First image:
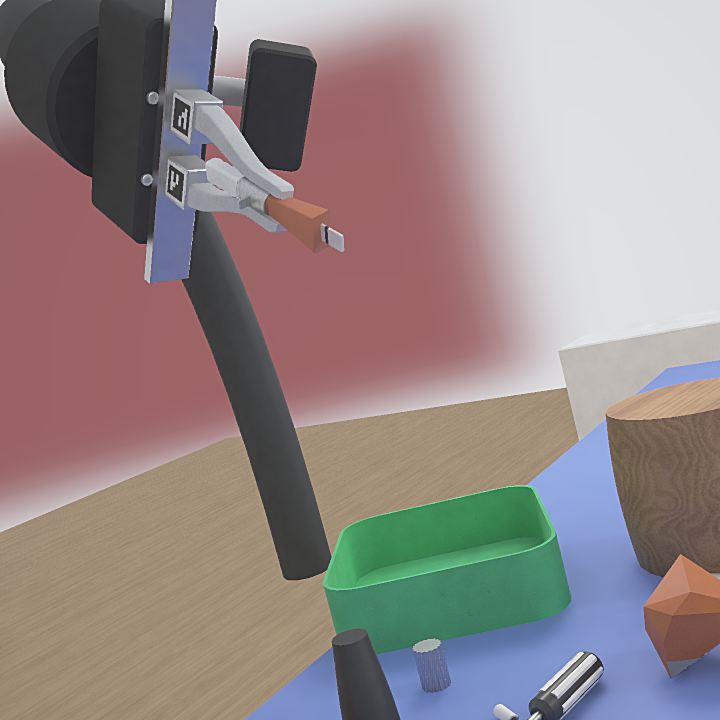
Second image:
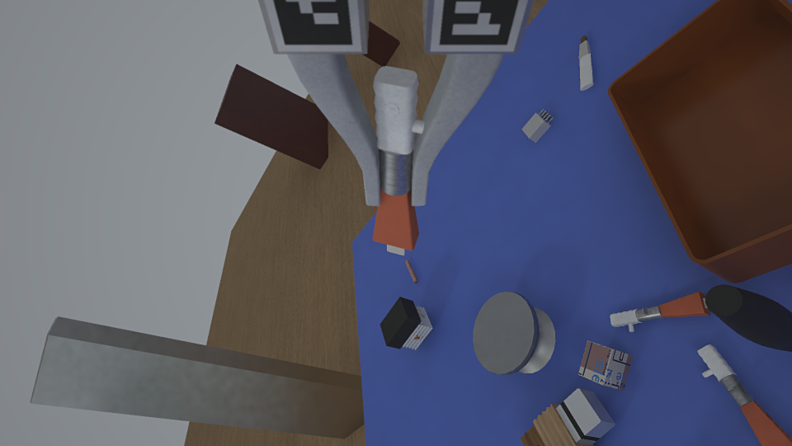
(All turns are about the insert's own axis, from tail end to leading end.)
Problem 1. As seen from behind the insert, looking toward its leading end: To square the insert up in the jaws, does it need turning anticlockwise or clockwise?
Anticlockwise
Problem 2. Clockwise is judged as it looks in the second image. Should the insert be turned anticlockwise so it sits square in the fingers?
Yes
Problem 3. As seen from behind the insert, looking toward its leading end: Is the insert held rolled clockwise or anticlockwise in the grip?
Clockwise
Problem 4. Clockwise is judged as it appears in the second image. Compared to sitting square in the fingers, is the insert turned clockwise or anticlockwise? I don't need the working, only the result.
Clockwise
